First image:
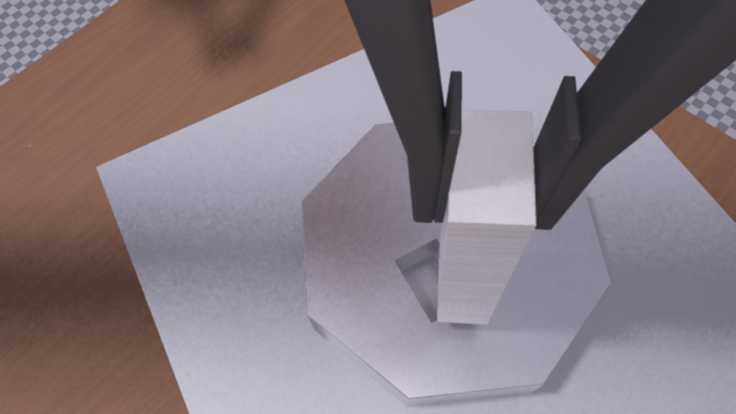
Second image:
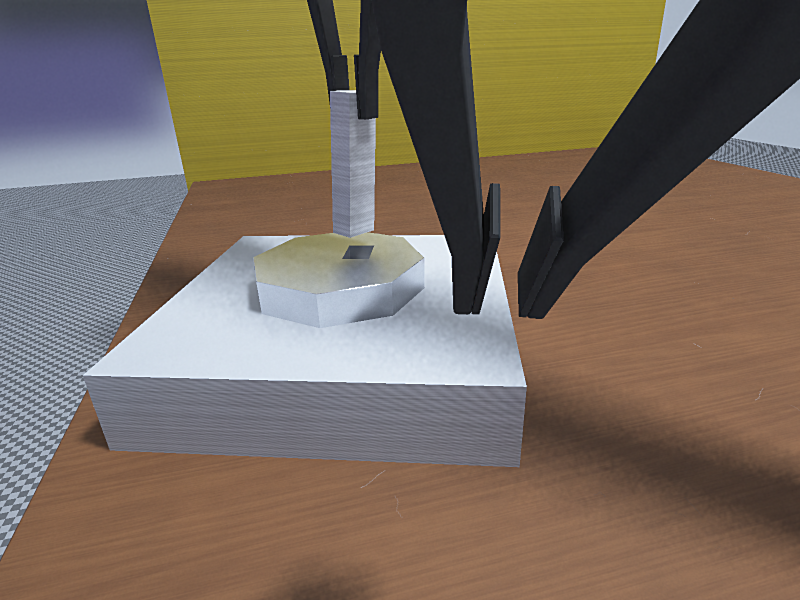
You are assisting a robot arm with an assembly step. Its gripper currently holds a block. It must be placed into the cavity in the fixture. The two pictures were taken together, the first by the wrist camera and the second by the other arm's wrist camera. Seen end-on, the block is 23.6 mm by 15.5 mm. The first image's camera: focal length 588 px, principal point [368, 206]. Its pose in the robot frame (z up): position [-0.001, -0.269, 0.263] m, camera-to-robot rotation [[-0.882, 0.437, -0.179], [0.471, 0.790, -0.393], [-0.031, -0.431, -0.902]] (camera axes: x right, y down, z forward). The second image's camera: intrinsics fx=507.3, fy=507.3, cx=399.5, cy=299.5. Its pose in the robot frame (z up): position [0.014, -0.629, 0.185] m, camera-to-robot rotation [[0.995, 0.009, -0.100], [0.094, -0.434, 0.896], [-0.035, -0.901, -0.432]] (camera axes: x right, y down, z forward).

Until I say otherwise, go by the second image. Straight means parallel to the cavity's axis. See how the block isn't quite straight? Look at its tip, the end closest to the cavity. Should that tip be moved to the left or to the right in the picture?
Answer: Right
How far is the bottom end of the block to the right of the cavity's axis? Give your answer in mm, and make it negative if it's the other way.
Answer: -2.2
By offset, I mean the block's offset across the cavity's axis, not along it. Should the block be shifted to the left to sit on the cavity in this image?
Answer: No
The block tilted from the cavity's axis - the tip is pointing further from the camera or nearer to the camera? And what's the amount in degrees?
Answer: 0 degrees
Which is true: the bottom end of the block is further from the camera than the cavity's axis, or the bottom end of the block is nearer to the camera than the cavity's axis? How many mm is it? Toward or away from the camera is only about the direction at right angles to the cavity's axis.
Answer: Further, 9.9 mm
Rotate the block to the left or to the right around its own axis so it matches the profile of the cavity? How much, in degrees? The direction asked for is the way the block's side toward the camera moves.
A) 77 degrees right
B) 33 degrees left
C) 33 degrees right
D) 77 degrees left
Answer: C
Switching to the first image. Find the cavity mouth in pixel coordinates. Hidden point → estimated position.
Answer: [434, 279]
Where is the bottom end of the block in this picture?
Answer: [462, 286]
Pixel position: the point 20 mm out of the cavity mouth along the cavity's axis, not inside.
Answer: [438, 259]
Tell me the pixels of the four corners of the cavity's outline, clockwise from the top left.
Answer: [394, 260], [436, 238], [475, 299], [431, 323]
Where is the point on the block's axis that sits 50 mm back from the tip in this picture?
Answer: [475, 232]
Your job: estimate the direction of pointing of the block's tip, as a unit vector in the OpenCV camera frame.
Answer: [0.08, 0.39, 0.92]
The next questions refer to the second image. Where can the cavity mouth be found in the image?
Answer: [358, 251]
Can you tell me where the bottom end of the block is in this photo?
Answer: [353, 231]
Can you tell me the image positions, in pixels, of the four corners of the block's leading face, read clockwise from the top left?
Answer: [333, 232], [357, 225], [374, 230], [350, 238]
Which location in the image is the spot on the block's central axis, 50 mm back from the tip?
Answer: [353, 154]
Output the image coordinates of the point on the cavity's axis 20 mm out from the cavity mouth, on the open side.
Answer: [356, 222]
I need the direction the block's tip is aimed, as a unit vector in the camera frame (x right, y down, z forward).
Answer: [-0.04, 0.90, 0.43]
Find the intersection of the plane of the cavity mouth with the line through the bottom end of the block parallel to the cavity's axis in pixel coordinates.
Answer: [355, 247]
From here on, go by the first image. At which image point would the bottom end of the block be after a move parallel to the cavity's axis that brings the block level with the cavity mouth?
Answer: [458, 296]
